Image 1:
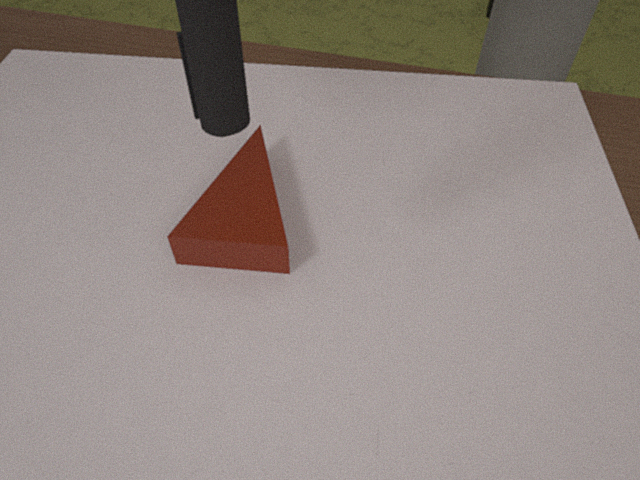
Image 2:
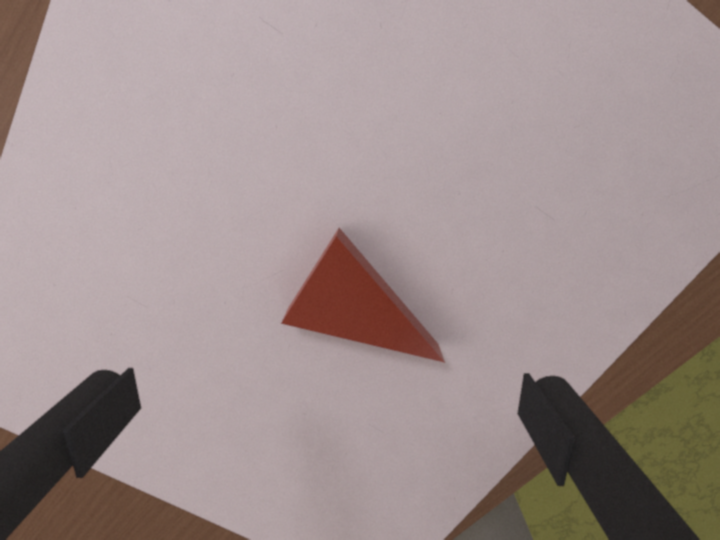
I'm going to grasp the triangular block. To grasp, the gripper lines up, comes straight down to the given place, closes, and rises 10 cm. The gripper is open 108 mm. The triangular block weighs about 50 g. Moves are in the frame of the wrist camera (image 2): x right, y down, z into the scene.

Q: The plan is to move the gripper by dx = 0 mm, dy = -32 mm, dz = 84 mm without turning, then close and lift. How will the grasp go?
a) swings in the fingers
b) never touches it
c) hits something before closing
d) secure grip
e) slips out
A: b

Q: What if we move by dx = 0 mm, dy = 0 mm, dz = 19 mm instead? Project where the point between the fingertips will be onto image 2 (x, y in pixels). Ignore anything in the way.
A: (332, 374)

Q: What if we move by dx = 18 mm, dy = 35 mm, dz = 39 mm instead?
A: (382, 451)
